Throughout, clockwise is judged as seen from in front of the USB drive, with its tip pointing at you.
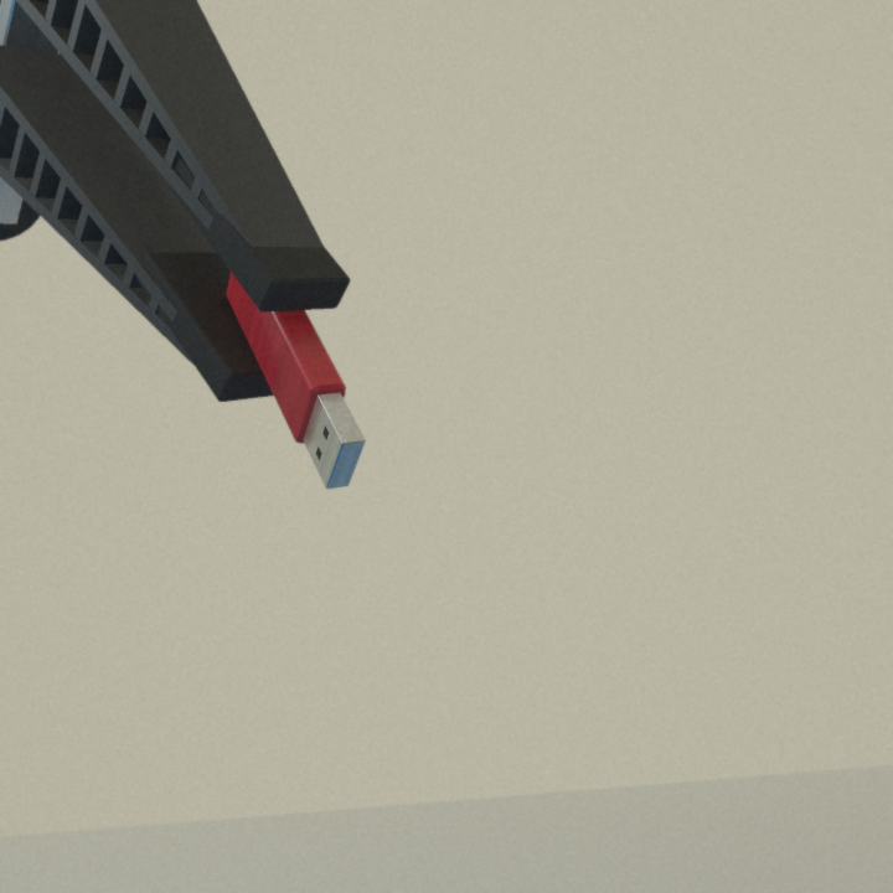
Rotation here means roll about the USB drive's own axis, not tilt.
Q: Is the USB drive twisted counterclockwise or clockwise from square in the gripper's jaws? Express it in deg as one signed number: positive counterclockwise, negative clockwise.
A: +10
